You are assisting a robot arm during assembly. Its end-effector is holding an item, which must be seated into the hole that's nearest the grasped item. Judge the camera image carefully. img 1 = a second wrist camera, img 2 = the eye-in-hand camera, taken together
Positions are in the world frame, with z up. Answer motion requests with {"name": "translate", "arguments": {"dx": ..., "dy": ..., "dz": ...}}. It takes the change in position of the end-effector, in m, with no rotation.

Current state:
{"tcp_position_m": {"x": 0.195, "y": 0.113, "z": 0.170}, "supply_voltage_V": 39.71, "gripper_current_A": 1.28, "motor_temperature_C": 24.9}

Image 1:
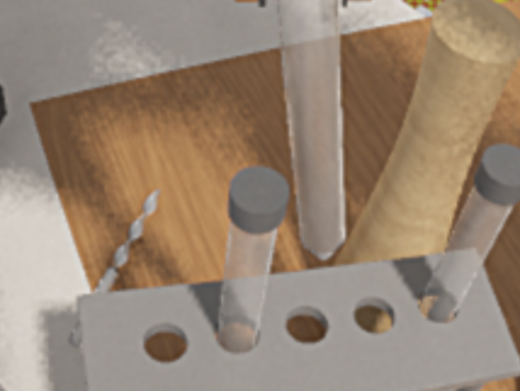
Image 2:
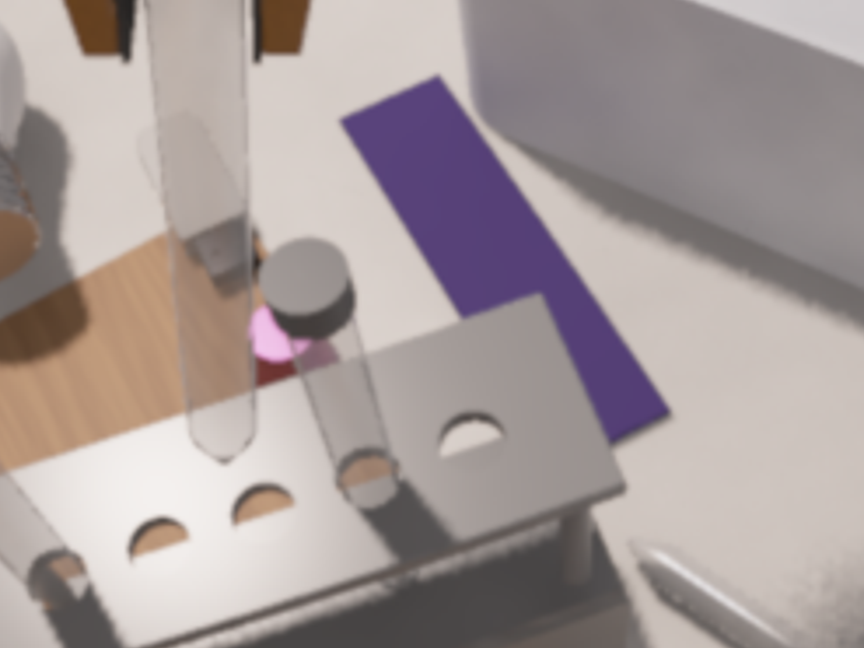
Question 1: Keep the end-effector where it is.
{"name": "translate", "arguments": {"dx": 0.000, "dy": 0.000, "dz": 0.000}}
